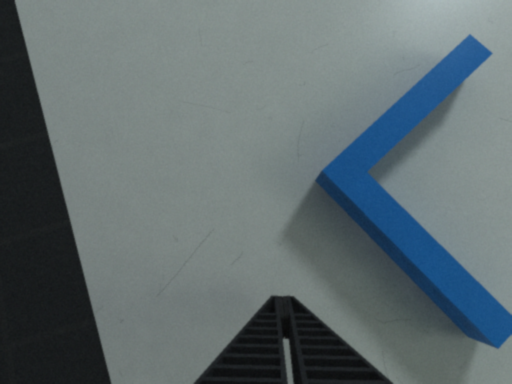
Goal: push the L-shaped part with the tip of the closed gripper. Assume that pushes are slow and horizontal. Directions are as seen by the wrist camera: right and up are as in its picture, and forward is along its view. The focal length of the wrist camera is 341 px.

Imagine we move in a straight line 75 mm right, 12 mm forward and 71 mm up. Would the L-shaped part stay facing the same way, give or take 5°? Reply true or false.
true

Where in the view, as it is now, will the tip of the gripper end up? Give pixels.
[426, 160]

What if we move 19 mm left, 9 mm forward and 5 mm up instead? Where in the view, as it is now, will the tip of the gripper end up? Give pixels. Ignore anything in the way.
[242, 289]

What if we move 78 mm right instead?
[444, 306]

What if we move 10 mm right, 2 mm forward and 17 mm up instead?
[301, 269]

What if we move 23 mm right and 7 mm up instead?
[330, 291]

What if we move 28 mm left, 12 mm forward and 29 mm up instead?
[226, 241]

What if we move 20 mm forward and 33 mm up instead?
[279, 232]

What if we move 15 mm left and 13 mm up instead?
[249, 278]
